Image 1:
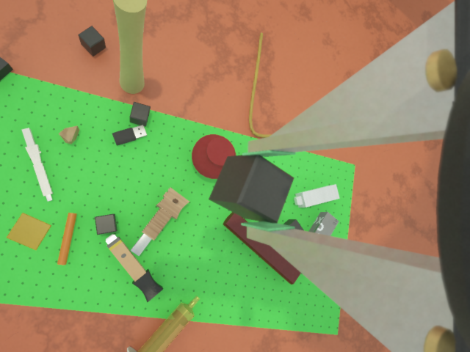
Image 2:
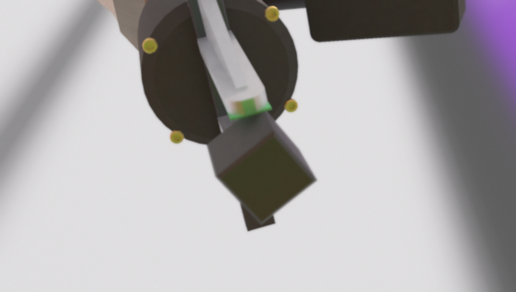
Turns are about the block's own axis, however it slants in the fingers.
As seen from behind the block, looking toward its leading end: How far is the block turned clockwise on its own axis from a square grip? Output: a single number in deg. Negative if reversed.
26
